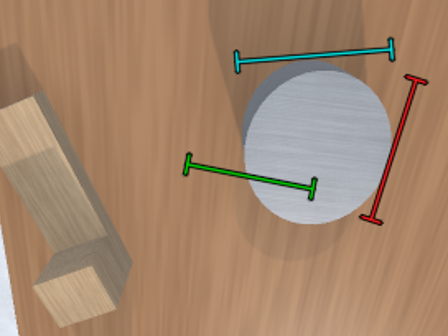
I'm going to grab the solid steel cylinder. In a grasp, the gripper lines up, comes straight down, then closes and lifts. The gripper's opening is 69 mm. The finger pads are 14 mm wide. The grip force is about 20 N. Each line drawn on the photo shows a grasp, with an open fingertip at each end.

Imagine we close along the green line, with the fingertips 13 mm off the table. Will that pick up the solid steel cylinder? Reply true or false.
false
